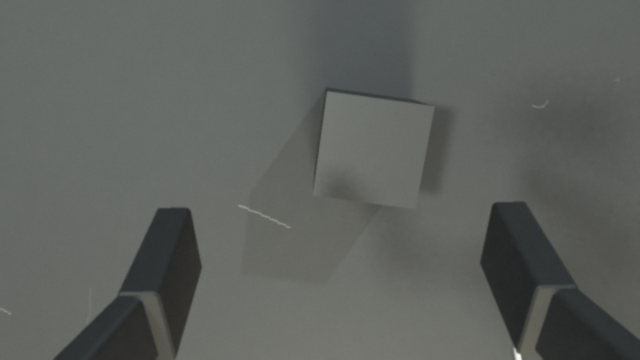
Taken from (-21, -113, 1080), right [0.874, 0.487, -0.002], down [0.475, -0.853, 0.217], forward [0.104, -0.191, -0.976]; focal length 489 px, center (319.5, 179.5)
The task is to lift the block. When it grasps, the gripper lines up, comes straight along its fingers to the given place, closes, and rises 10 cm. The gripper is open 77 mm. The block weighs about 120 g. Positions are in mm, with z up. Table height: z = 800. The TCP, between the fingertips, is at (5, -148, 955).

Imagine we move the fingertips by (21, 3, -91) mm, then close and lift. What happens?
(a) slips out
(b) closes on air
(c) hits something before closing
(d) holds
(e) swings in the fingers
b
